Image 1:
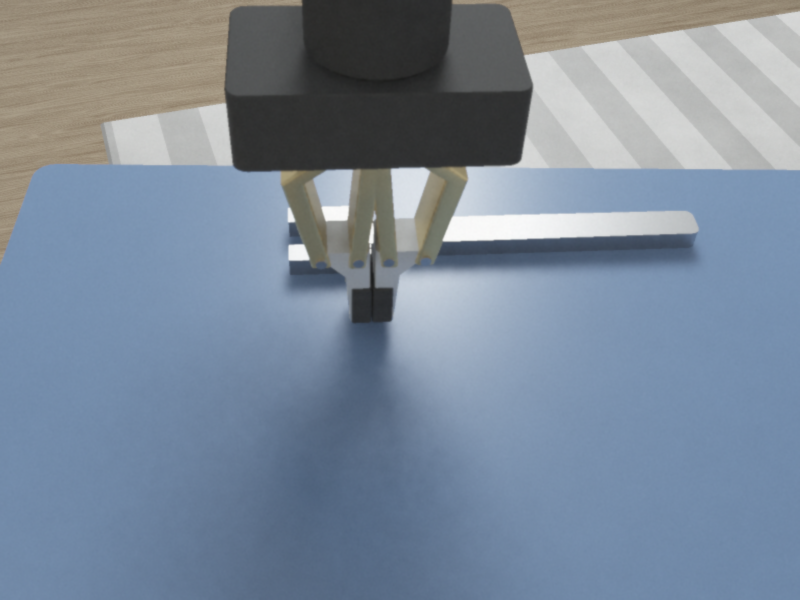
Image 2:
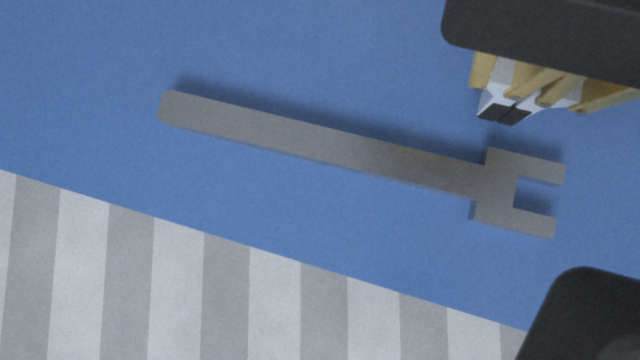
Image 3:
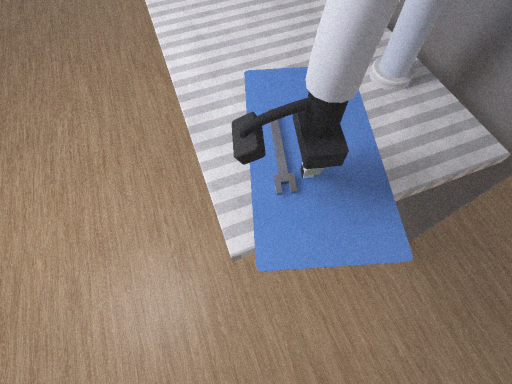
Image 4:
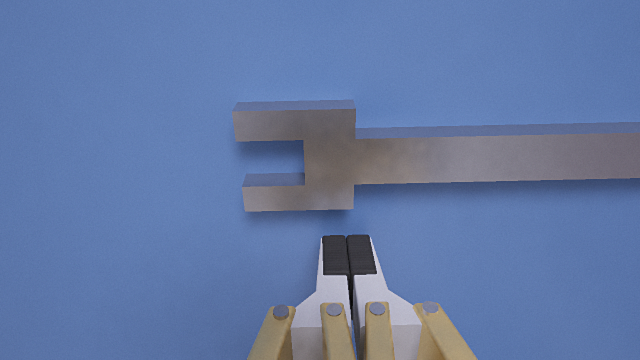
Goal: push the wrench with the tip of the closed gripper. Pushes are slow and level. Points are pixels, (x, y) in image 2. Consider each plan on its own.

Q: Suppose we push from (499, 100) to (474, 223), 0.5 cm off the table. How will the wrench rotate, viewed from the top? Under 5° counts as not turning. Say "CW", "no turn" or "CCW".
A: CW

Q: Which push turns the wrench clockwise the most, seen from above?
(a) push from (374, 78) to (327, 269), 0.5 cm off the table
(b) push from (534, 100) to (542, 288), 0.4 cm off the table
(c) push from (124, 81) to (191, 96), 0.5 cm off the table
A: (b)

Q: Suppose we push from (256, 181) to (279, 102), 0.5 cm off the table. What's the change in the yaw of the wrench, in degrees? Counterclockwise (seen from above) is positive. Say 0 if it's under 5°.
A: -19

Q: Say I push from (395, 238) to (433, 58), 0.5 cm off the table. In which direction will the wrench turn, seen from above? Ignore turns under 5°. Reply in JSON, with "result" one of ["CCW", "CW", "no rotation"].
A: {"result": "CCW"}

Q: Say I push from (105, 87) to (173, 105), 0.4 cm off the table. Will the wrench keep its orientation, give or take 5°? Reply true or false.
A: true

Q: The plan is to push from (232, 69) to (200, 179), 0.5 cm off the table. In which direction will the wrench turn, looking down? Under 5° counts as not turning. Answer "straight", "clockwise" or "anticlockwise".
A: anticlockwise

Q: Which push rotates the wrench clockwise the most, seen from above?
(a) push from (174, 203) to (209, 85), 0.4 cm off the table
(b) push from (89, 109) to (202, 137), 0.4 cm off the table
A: (a)
